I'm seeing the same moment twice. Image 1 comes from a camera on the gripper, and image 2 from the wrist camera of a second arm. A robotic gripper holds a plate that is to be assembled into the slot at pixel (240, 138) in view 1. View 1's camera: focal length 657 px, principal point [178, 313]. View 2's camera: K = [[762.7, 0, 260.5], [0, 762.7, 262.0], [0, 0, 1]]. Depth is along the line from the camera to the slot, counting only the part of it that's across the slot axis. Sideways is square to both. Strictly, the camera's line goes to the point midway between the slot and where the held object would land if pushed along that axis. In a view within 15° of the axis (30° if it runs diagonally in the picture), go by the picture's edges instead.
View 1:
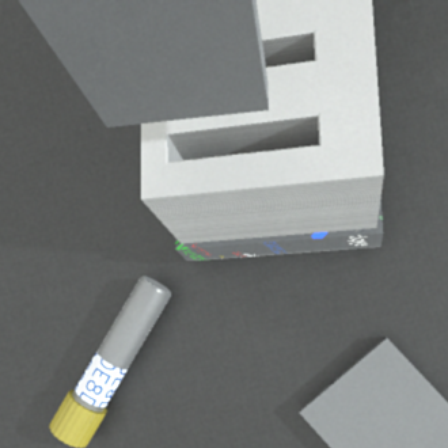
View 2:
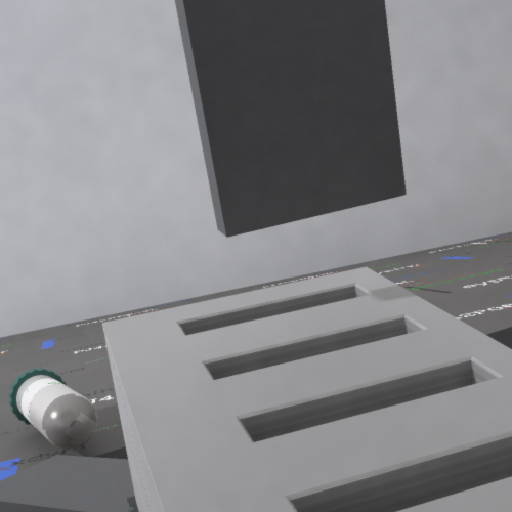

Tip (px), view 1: [185, 105]
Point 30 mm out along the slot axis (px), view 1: [216, 75]
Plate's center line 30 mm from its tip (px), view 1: [153, 25]
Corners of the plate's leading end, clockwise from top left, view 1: [107, 100], [267, 82], [268, 110], [107, 127]
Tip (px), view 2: [312, 212]
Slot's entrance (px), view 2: [275, 307]
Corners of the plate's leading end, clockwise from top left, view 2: [217, 230], [390, 190], [406, 194], [226, 237]
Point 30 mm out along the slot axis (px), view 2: [256, 156]
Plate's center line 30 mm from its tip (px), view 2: [289, 52]
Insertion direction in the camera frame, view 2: [0.12, 0.95, 0.28]
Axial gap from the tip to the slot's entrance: 17.7 mm
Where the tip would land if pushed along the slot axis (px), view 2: [321, 299]
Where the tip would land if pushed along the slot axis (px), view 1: [202, 139]
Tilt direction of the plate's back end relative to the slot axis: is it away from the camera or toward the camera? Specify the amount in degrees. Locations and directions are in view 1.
Toward, 1.0°
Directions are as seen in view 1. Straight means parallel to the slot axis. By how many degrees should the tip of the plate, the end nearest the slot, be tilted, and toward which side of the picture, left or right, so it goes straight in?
2.4° to the right
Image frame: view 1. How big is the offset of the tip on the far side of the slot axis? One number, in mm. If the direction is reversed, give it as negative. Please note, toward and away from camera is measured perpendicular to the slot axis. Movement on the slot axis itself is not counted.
4.3
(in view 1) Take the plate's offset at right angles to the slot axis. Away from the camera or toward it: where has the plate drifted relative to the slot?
Away from it
